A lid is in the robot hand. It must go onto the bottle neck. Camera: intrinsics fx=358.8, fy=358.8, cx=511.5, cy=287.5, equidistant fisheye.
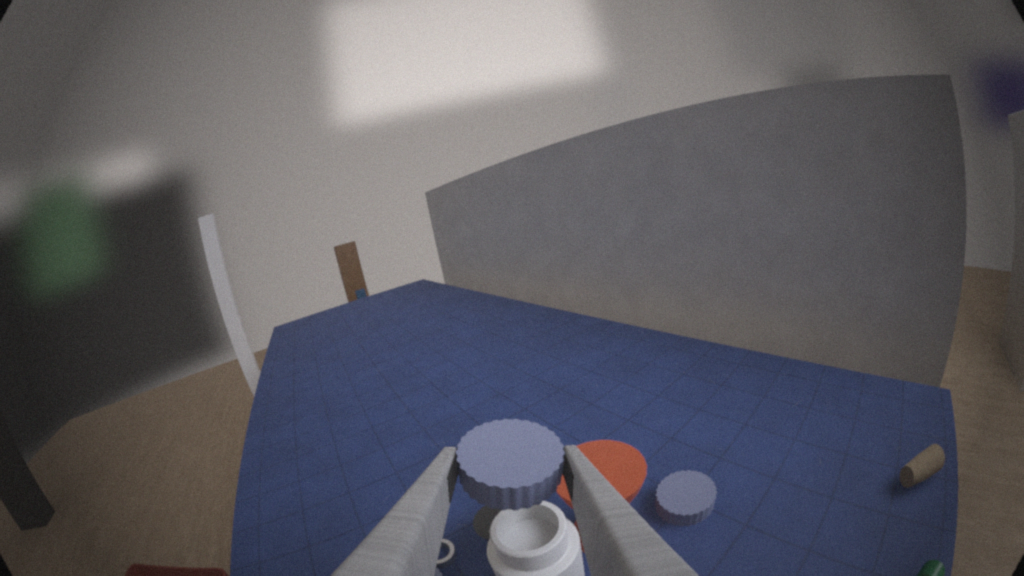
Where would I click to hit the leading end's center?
(510,472)

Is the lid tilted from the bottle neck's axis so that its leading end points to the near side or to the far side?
far side

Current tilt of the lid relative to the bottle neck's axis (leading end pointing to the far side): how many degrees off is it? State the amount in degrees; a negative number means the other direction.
3.2

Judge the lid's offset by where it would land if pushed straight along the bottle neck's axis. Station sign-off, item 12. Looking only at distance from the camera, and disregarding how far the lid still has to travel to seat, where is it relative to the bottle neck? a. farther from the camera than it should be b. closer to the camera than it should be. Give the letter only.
b

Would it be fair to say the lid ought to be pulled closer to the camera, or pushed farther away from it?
pushed

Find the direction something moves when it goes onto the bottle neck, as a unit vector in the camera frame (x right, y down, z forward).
[0.19, 0.95, 0.24]

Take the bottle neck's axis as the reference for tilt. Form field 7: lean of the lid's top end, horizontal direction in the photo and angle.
Right, 10.1°

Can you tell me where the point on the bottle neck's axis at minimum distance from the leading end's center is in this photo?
(510,468)

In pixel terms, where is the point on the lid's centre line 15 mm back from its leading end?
(510,450)

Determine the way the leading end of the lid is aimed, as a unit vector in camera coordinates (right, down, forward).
[0.01, 0.96, 0.26]

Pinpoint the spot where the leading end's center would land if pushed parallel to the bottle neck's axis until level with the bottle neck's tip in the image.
(527,529)
